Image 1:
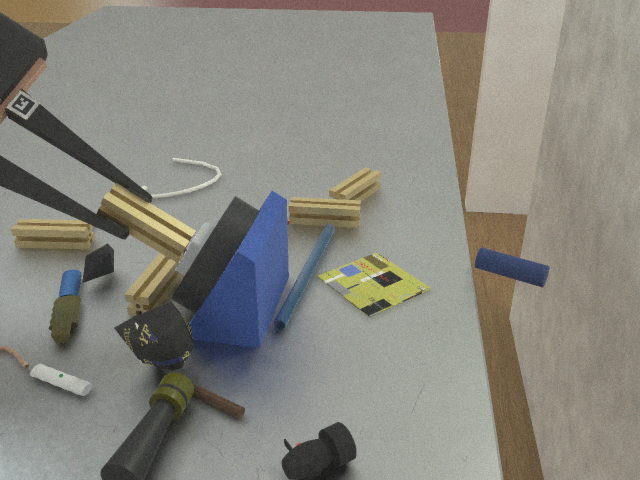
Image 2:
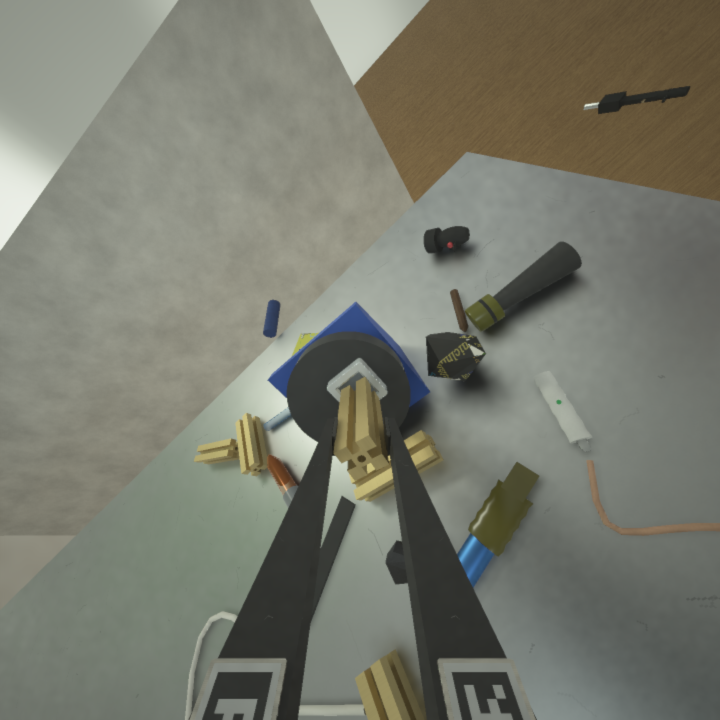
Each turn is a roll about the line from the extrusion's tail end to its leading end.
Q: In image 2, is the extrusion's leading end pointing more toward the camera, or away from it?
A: Away
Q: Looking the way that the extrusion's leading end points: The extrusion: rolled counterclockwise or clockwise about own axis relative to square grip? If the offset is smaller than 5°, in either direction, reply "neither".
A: Counterclockwise
